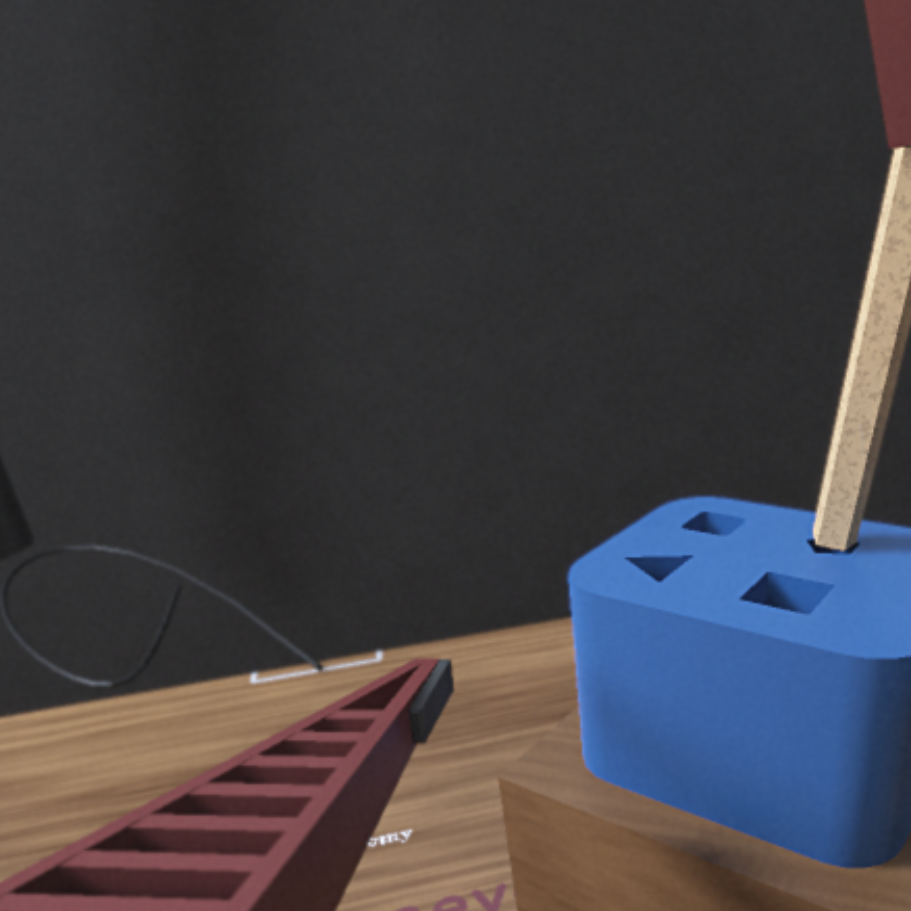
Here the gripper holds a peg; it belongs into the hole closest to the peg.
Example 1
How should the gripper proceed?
Tilt the peg's top 6.9° left, pivoting on its tip. Roll it 6.9° counterclockwise, as seen from its top. Then push it straight in.
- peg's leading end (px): (832, 541)
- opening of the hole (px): (833, 544)
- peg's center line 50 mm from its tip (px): (897, 261)
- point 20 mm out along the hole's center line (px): (842, 442)

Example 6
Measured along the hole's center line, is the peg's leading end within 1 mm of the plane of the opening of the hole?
yes
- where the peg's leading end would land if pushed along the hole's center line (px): (832, 544)
